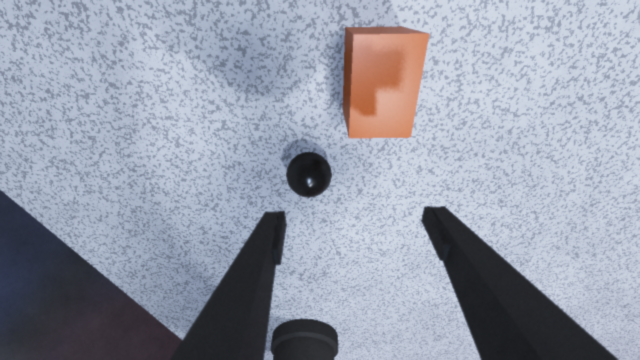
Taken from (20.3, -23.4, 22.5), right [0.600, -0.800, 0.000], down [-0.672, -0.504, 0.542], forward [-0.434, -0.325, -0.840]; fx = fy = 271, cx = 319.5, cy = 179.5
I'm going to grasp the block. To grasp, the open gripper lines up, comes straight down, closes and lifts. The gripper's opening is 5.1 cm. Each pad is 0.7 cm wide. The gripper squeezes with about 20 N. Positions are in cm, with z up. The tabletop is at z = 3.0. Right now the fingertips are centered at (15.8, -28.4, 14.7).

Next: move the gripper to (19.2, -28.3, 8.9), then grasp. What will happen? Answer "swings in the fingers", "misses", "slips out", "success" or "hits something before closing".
misses
